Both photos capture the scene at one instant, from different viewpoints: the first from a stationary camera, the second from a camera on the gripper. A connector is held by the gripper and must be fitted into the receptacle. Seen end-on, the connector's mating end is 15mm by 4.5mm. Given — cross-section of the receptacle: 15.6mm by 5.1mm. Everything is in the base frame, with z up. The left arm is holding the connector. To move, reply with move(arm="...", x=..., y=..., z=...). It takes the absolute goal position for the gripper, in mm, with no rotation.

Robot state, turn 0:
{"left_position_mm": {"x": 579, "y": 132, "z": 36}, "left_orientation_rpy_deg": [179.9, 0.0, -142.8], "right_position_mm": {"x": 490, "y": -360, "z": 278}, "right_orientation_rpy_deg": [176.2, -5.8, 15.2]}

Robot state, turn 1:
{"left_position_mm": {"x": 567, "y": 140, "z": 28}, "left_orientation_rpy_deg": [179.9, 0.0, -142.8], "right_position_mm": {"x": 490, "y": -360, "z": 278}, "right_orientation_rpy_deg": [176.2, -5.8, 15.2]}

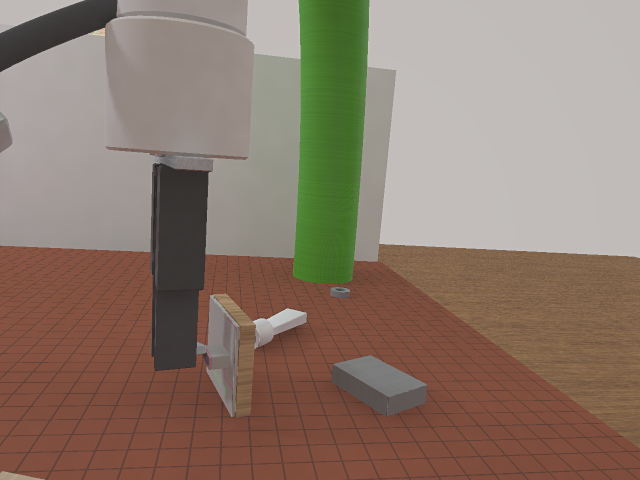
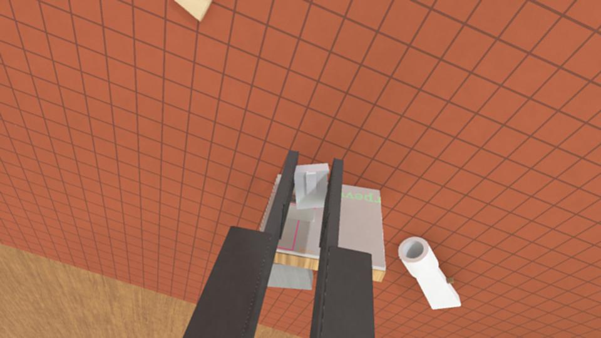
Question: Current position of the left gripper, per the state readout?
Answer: {"x": 567, "y": 140, "z": 28}
